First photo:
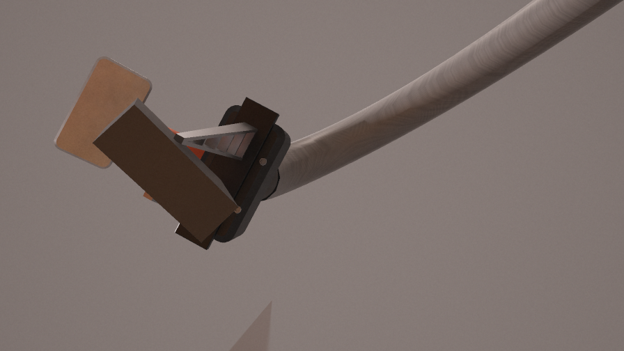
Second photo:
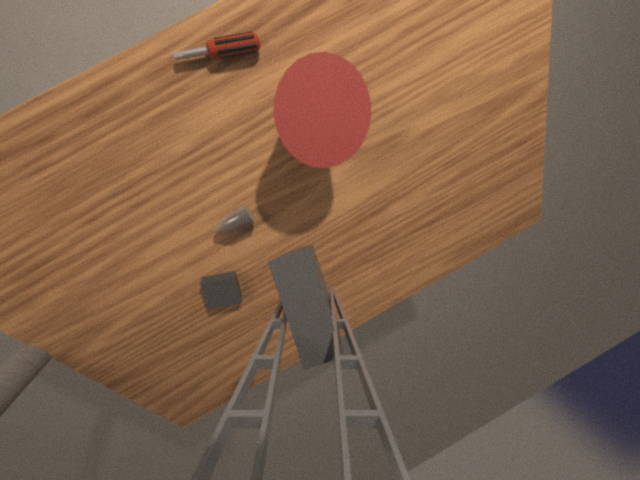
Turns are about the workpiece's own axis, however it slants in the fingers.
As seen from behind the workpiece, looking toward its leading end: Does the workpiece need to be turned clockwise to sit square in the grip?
Yes
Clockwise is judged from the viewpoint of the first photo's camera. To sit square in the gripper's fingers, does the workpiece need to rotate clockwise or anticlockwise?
Anticlockwise
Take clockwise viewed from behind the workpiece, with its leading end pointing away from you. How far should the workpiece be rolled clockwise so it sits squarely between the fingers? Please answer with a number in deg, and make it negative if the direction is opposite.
18.6
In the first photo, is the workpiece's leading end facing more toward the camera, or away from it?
Toward
